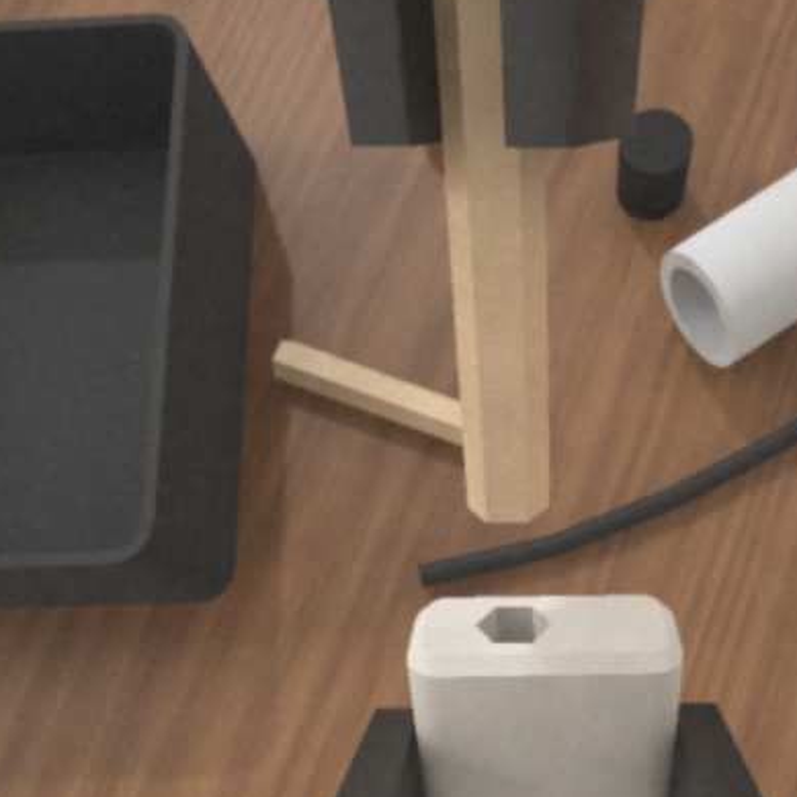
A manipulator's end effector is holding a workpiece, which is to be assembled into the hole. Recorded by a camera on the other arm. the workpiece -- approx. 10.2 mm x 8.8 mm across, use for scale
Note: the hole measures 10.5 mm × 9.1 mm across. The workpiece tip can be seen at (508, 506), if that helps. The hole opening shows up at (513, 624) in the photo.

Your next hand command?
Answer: It's lined up and straight, so slide it straight in.
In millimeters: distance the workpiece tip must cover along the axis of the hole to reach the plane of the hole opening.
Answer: 17.7 mm
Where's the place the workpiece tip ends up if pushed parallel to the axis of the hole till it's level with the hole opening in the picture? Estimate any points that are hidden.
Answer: (513, 624)
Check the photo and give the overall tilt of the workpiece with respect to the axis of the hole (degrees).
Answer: 0 degrees
